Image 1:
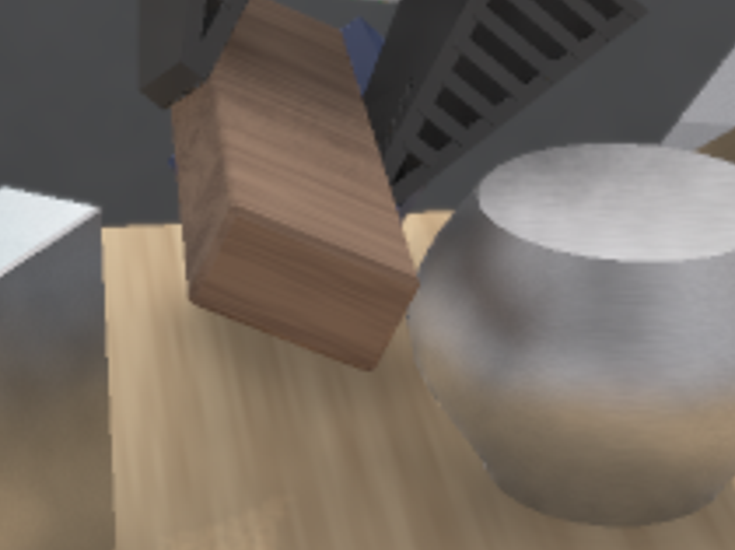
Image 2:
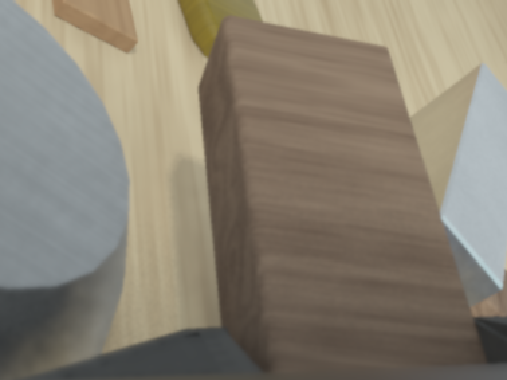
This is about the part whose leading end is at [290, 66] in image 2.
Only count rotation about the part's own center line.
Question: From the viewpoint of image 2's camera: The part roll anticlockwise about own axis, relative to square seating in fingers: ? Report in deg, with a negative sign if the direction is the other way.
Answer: -15
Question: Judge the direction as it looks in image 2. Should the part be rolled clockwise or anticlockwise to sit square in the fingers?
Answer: anticlockwise
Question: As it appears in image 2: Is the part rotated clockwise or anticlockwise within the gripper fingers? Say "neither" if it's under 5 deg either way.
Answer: clockwise
